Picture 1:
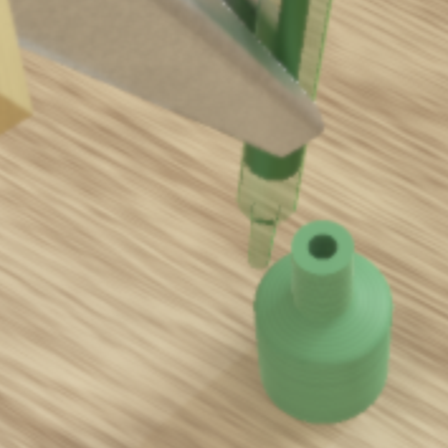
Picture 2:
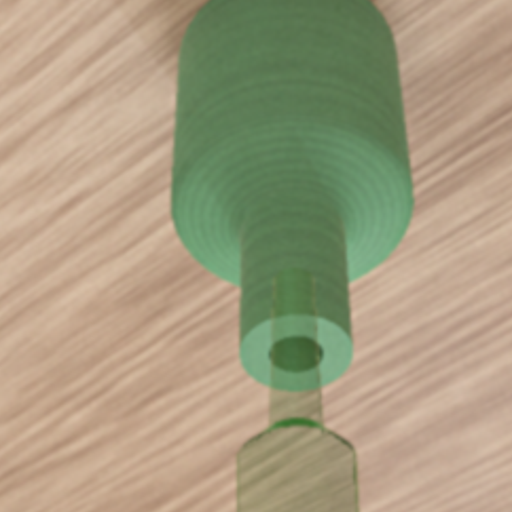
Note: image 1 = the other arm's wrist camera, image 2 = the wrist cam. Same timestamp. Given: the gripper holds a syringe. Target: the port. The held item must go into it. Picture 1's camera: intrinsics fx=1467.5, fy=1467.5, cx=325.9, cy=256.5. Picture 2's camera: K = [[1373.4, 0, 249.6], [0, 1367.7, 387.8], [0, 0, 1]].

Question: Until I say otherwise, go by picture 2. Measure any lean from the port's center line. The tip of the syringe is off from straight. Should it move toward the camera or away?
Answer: away
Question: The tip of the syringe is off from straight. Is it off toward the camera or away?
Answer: toward
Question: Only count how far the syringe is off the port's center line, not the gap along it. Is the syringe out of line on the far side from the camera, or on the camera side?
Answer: On the camera side, 13.4 mm.
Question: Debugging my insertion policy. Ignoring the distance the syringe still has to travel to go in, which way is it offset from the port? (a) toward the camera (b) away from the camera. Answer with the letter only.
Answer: a
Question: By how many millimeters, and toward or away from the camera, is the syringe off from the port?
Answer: 13.4 mm toward the camera.
